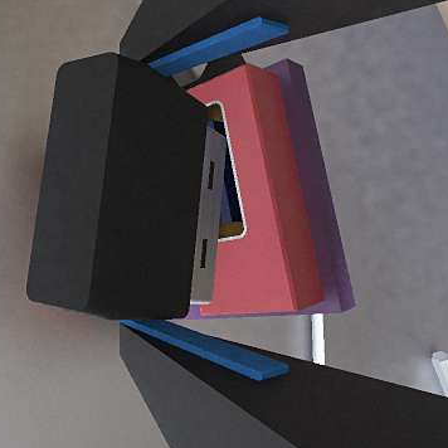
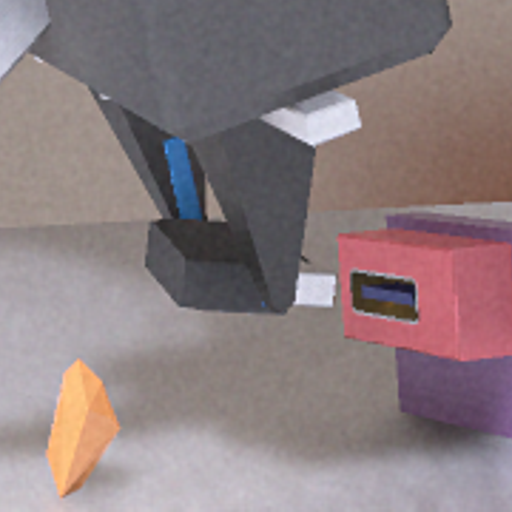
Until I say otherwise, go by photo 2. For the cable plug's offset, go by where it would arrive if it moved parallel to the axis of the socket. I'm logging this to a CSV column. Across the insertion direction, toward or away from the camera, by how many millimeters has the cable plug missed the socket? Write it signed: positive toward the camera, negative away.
12
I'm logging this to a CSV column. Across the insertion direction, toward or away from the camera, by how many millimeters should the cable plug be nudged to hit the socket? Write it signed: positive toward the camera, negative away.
-12
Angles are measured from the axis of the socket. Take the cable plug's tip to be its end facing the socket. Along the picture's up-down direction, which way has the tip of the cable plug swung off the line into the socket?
Downward
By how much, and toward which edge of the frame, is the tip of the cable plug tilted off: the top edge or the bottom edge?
9° toward the bottom edge
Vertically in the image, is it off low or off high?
High
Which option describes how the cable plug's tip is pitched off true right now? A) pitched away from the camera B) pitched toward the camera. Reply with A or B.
B
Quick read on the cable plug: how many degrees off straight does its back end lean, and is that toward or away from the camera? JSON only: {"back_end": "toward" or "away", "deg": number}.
{"back_end": "away", "deg": 8}
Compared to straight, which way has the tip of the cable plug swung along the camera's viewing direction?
Toward the camera
